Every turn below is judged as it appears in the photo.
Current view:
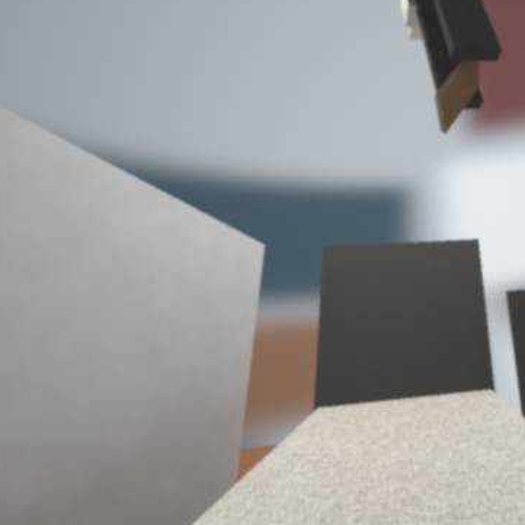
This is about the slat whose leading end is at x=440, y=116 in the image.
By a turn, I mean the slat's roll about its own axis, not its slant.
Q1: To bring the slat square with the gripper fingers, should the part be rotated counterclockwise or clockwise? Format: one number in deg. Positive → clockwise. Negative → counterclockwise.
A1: 13

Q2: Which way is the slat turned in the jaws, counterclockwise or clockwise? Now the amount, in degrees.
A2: 13° counterclockwise

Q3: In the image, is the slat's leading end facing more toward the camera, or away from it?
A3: Toward
